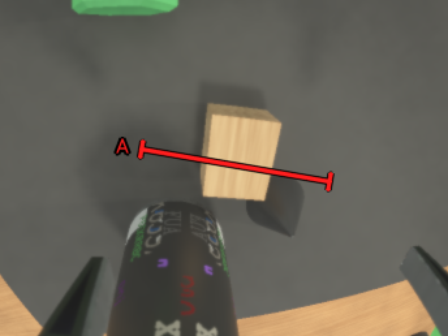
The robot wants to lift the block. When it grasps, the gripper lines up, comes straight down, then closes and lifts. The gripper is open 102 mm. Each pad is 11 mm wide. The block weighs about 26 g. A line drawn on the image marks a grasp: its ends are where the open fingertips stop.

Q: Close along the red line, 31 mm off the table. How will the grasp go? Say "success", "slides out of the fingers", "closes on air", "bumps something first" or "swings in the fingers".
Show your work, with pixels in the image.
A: Open fingertips: (141, 149) and (329, 181)
Way in: clear.
Between the pads: nothing. They close 3 mm short of it.
Answer: closes on air
